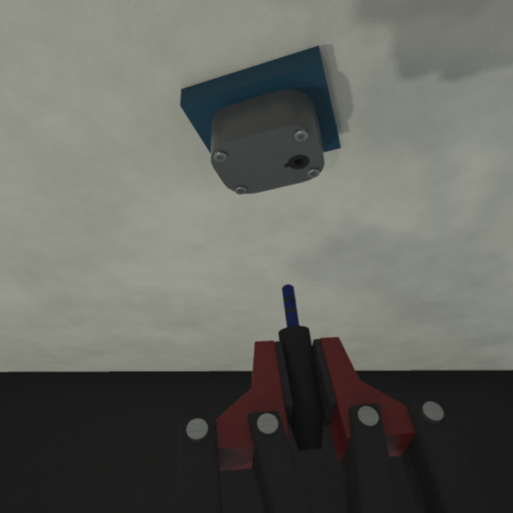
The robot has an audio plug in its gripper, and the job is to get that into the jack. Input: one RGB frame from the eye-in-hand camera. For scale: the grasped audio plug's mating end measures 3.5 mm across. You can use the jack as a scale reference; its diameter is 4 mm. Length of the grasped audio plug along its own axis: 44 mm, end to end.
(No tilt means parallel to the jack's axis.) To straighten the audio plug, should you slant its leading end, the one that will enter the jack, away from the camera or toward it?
toward

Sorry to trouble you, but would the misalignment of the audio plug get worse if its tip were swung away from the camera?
Yes

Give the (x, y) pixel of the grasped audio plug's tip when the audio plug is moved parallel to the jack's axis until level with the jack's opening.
[275, 134]

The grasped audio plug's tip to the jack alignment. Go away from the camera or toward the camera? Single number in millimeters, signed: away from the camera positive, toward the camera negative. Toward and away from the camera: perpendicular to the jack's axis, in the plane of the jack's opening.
16.7

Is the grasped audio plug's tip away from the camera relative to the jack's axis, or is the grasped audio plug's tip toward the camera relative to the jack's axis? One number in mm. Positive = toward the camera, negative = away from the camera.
16.7

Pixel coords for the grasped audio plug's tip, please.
[287, 286]

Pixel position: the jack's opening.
[298, 162]

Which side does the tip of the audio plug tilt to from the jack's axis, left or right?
Left

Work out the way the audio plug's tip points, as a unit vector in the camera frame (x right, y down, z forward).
[-0.08, -0.85, 0.51]
